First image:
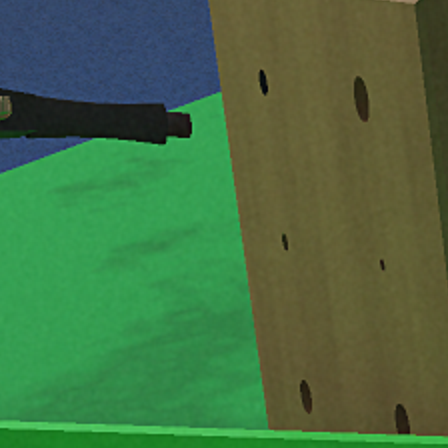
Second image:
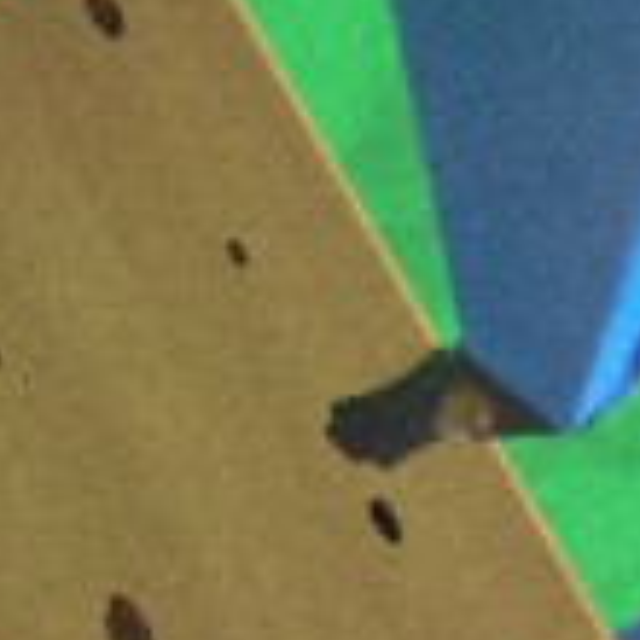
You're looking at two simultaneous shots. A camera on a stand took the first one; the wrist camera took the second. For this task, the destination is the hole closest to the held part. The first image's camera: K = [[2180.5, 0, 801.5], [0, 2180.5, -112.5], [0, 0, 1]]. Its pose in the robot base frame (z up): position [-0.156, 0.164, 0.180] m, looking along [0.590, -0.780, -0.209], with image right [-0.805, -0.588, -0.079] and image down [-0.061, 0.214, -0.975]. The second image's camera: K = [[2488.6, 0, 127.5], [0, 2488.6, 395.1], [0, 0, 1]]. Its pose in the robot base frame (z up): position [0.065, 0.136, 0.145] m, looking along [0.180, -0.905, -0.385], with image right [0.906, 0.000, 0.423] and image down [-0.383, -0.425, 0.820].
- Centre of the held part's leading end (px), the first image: (189, 125)
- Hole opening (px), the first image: (263, 82)
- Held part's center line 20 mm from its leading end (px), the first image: (70, 118)
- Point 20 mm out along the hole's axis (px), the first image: (160, 119)
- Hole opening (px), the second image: (385, 520)
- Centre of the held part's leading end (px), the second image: (343, 444)
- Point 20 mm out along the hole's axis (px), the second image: (410, 417)
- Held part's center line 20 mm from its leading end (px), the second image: (434, 402)
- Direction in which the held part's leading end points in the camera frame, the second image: [-0.22, 0.16, 0.96]
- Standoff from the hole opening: 18.8 mm
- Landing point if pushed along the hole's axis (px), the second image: (325, 539)
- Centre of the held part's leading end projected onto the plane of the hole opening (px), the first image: (285, 89)
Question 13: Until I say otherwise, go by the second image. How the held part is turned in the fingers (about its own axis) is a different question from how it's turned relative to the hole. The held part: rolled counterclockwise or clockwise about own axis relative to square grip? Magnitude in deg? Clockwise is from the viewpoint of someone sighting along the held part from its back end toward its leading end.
0°
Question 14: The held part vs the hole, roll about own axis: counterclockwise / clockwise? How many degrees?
21° counterclockwise
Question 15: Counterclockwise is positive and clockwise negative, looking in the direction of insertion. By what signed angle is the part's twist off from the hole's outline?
+21°
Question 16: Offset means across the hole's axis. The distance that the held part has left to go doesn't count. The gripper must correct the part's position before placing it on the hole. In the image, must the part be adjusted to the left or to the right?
To the right
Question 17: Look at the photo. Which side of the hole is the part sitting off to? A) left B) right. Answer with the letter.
A
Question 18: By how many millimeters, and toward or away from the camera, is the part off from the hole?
2.7 mm toward the camera.
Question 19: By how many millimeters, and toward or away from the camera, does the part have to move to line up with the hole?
2.7 mm away from the camera.
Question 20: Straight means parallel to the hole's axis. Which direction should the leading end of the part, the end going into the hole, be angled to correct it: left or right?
right
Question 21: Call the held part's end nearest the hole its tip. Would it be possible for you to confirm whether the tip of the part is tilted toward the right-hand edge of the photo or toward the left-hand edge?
It is tilted toward the left-hand edge.
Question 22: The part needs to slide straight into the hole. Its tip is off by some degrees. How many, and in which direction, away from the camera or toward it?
13 degrees, away from the camera.
